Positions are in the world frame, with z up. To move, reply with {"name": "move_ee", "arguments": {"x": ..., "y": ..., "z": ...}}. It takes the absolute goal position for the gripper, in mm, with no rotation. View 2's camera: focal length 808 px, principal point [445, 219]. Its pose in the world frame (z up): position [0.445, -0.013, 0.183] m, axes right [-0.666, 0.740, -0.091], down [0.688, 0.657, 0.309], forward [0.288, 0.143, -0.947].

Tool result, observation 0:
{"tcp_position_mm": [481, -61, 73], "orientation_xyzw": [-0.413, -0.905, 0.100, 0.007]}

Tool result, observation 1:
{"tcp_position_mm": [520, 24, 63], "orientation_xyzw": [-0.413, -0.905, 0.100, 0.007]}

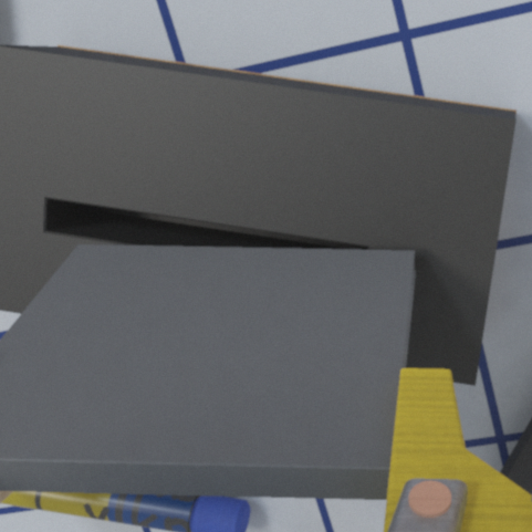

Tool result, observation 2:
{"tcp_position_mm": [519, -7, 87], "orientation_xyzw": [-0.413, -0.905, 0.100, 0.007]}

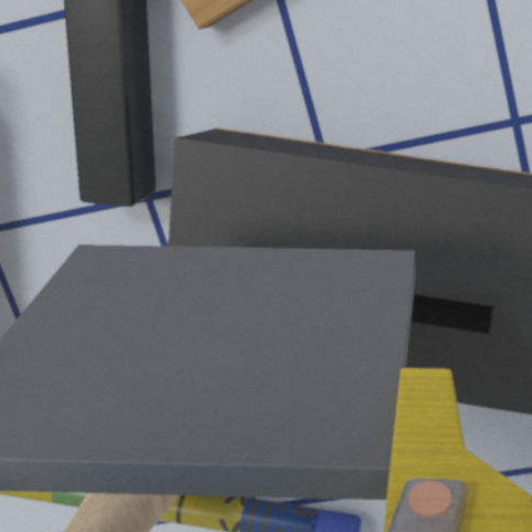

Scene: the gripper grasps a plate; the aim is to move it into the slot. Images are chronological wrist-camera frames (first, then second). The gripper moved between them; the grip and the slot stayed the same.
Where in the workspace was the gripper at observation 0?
[481, -61, 73]

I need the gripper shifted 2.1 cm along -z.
{"name": "move_ee", "arguments": {"x": 519, "y": -7, "z": 66}}

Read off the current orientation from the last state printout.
[-0.413, -0.905, 0.100, 0.007]

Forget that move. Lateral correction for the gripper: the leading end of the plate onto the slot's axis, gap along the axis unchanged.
{"name": "move_ee", "arguments": {"x": 522, "y": 13, "z": 89}}
